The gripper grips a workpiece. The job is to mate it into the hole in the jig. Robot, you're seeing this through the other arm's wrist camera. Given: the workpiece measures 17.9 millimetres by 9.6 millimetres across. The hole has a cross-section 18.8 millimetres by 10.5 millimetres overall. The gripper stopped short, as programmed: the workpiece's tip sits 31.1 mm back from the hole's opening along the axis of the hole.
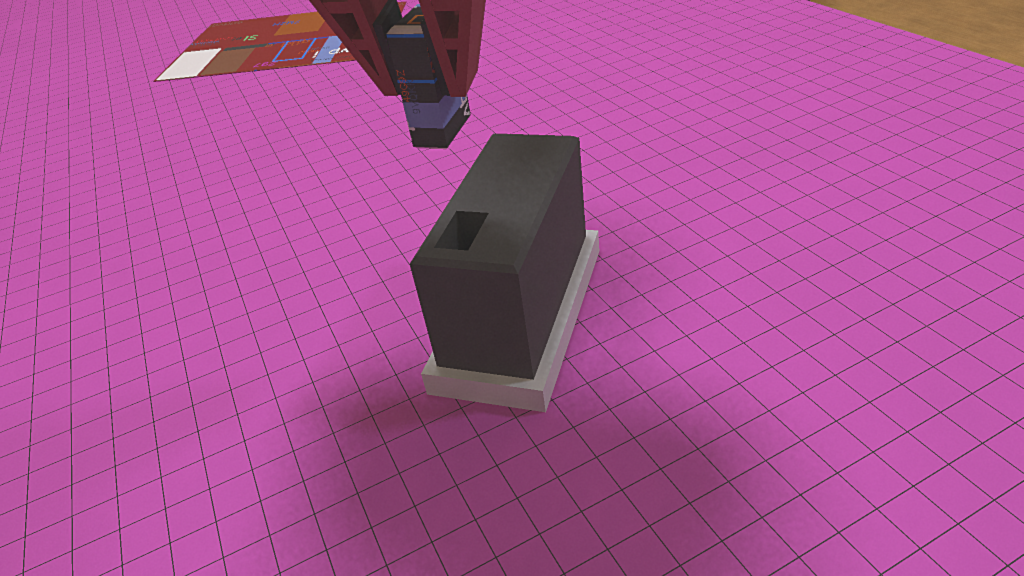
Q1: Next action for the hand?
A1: It's lined up and straight, so guide it straight in.
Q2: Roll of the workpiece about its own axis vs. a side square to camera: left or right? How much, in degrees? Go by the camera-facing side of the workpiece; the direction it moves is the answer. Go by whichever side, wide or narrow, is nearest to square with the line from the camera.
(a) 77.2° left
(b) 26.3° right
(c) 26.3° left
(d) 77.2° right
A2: c
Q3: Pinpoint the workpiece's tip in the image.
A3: (443, 133)
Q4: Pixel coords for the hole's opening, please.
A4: (462, 229)
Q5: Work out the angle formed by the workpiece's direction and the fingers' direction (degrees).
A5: 12.0
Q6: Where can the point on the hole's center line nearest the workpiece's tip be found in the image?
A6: (442, 133)
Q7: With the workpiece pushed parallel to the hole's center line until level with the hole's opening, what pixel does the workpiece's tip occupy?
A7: (462, 230)
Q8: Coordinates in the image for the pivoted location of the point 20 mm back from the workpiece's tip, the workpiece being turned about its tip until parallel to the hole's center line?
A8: (428, 59)
